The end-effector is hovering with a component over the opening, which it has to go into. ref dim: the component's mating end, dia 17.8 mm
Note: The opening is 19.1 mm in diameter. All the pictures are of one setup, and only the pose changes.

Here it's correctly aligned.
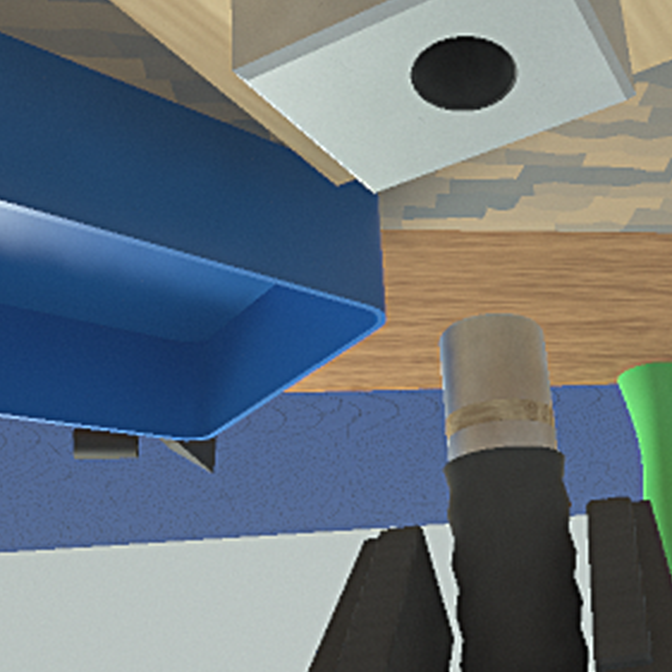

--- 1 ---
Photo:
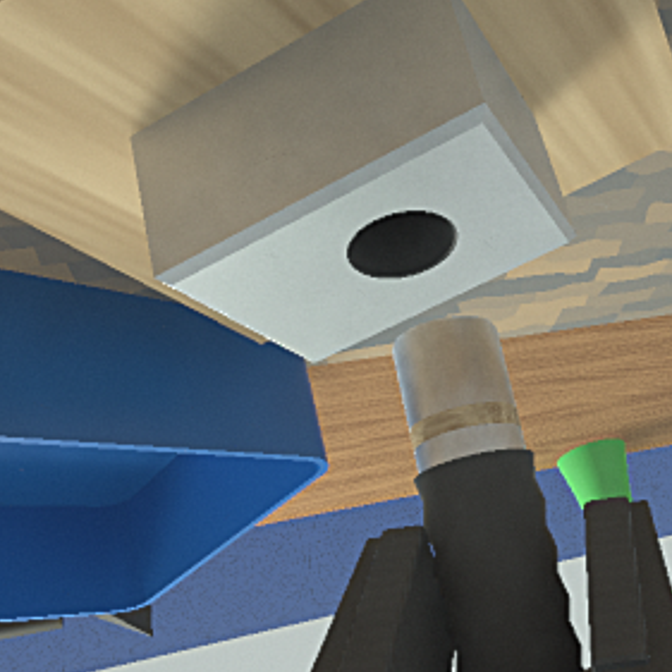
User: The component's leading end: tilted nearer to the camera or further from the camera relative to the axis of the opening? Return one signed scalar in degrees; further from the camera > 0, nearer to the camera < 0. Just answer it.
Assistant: -7
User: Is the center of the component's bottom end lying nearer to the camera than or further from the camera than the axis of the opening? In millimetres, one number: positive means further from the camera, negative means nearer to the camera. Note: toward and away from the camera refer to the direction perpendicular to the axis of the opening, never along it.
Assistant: -3.5
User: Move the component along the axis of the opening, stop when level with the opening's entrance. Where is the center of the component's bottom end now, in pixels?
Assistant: (413, 231)

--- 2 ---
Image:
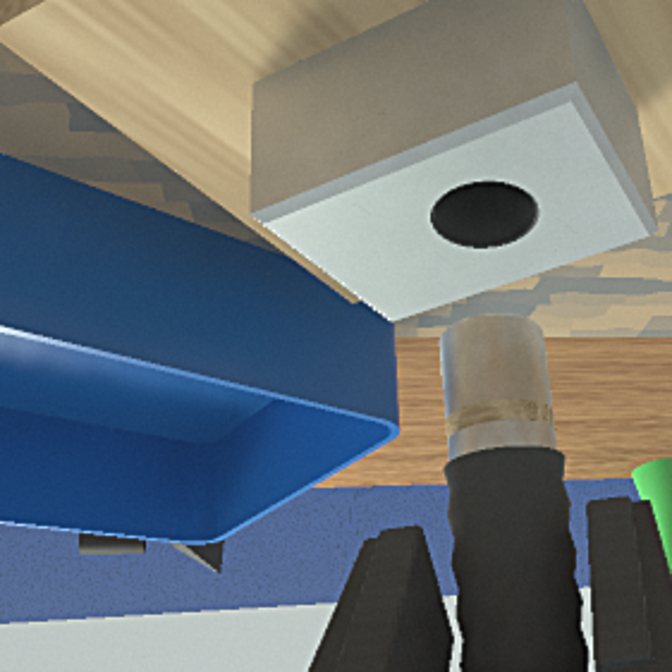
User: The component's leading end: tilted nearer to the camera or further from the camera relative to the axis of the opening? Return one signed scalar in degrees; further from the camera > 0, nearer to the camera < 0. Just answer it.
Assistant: -4
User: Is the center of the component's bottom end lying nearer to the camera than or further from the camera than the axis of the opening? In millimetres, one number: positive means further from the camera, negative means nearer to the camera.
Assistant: -2.8
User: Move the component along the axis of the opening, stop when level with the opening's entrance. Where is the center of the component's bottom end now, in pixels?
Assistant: (479, 207)

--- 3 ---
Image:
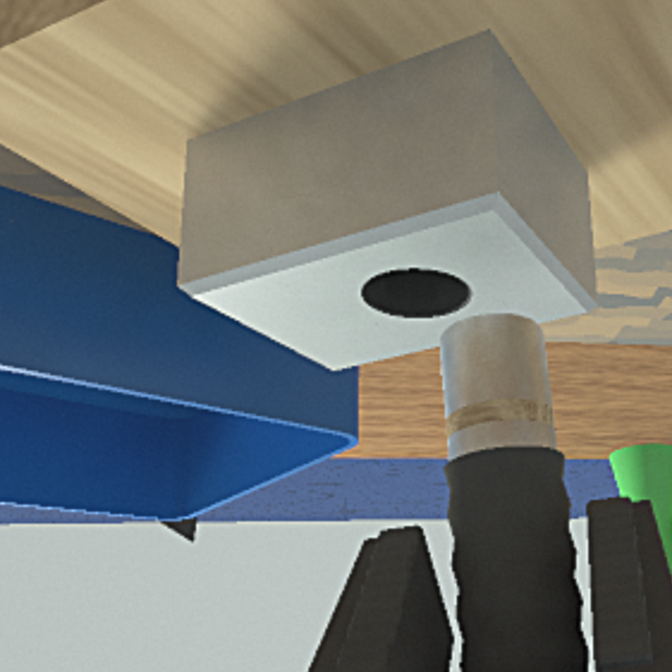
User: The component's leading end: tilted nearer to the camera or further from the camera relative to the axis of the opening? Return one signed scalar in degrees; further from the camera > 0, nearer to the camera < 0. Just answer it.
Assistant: 1
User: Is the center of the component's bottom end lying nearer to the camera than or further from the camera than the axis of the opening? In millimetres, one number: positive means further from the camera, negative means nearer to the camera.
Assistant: -9.0
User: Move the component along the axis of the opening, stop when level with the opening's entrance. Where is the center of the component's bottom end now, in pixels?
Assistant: (488, 270)

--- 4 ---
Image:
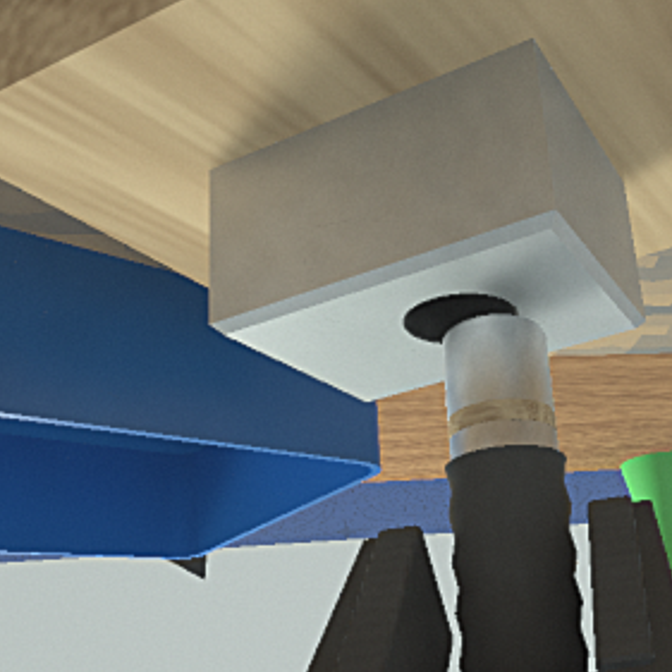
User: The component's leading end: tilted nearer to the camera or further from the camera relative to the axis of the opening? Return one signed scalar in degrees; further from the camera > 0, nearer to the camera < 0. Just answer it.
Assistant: 2
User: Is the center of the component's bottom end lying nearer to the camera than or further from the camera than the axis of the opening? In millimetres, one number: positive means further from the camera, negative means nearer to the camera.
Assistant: -0.9
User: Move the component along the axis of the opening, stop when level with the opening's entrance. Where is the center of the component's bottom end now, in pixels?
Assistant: (491, 315)

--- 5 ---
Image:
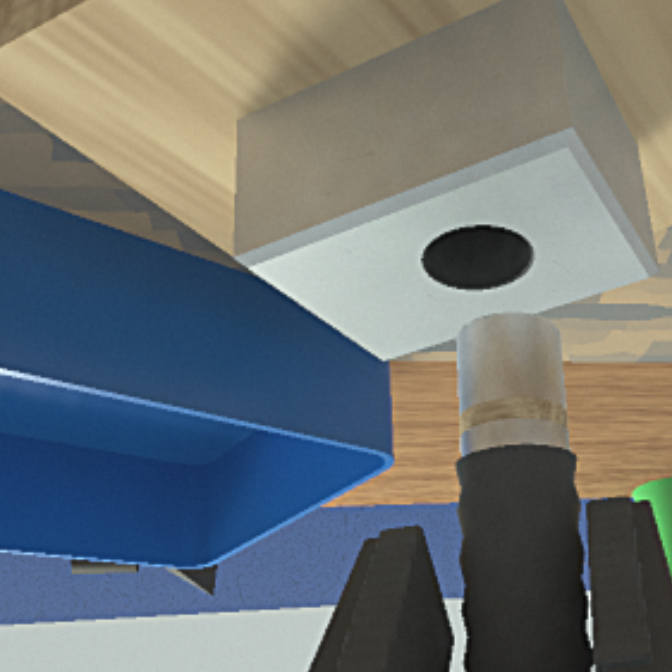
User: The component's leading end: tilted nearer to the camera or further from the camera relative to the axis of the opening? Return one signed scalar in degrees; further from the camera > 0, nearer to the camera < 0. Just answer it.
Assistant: -4
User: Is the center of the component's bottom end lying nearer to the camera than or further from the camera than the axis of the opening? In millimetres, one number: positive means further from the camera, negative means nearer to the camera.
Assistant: 0.0
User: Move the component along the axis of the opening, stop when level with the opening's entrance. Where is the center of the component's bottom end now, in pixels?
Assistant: (500, 258)

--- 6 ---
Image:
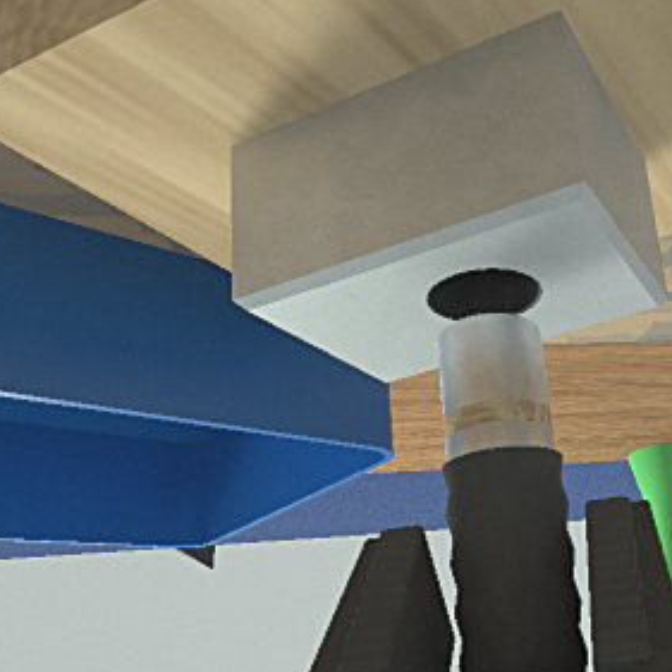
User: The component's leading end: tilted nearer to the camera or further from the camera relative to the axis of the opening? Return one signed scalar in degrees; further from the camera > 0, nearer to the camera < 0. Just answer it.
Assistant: 0
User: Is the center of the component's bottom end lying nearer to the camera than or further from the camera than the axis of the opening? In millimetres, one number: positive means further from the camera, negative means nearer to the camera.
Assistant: 0.1
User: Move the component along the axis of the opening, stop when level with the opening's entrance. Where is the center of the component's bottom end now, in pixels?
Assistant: (484, 297)

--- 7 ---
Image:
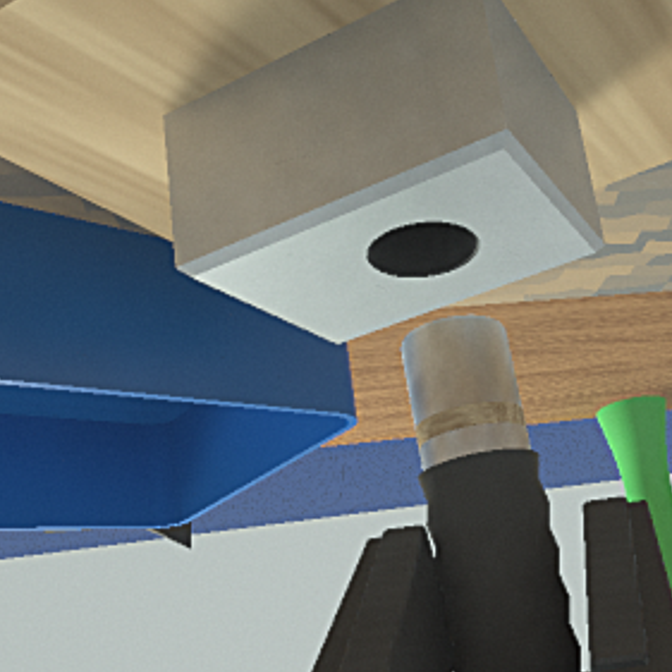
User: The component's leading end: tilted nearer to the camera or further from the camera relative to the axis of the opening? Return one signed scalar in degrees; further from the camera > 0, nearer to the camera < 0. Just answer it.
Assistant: -1
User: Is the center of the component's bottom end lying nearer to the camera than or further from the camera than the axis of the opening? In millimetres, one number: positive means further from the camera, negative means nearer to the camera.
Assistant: -3.9
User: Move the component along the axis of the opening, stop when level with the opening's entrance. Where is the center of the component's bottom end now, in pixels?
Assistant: (436, 238)
